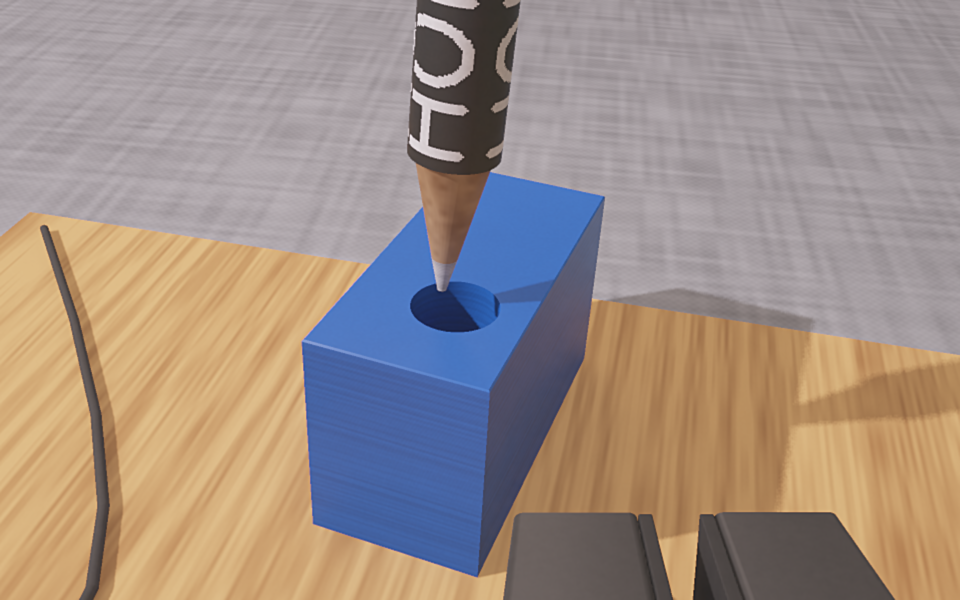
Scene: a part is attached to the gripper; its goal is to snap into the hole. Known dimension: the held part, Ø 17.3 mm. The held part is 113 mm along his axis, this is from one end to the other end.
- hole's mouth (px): (455, 306)
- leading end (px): (441, 288)
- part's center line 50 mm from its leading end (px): (464, 42)
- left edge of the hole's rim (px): (409, 304)
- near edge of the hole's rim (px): (454, 332)
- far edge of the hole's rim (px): (455, 281)
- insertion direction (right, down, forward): [-0.05, 0.83, 0.56]
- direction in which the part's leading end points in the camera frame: [-0.10, 0.84, 0.54]
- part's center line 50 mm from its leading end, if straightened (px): (449, 43)
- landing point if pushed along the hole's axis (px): (441, 306)
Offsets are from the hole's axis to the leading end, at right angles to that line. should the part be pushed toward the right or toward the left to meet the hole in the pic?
toward the right
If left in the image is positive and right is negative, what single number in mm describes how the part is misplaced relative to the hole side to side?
+3 mm
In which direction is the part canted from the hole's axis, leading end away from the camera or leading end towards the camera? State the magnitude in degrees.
towards, 1°
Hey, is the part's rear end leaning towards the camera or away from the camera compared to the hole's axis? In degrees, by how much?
away, 1°
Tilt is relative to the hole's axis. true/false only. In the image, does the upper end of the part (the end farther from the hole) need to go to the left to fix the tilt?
true
